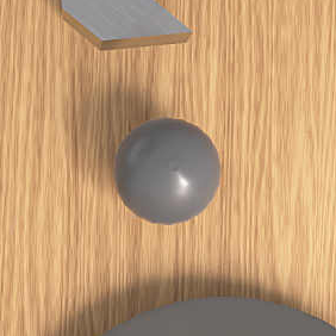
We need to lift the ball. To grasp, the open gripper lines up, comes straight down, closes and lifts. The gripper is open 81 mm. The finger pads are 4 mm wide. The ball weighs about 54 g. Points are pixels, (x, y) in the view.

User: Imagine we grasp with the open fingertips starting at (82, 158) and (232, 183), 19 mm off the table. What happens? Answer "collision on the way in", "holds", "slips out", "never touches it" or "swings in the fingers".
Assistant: holds
